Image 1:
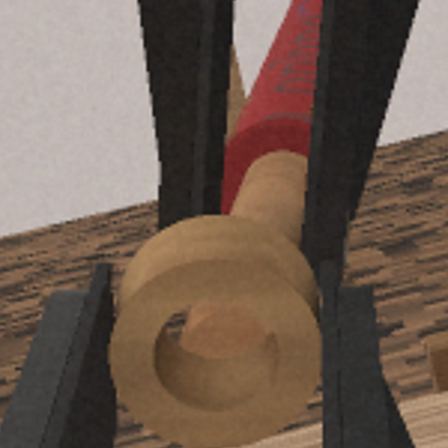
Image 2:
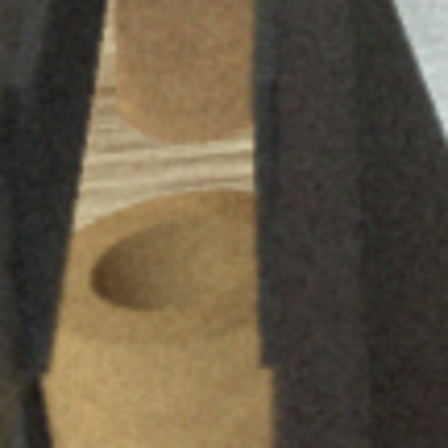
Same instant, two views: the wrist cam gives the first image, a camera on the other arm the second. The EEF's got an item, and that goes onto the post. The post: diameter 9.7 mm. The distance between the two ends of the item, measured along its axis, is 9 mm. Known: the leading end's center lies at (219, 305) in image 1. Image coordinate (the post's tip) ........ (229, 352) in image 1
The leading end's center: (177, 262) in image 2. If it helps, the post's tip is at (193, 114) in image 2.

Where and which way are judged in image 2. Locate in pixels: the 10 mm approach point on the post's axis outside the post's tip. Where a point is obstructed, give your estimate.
(195, 267)

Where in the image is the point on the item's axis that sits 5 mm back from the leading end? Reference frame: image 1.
(217, 332)

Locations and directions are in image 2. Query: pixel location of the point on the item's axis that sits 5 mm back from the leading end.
(189, 340)

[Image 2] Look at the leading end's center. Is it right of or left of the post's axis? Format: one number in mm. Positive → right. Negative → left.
-1.1

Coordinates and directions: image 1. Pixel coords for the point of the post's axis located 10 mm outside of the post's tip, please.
(212, 404)

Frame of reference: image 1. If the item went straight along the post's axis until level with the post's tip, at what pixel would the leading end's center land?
(229, 278)

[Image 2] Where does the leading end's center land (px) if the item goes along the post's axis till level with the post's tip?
(176, 168)

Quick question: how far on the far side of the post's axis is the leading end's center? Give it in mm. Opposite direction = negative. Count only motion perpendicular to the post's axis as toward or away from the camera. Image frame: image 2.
-7.4

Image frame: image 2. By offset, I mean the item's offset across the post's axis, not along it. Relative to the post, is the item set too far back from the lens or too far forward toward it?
Too far forward toward the lens, 7.4 mm.

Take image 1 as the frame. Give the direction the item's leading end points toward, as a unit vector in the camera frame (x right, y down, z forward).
[-0.06, -0.29, 0.96]

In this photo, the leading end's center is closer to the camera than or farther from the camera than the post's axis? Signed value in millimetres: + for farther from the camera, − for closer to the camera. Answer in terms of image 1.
-7.1

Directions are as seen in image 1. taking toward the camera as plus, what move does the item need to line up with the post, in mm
-7.1 mm
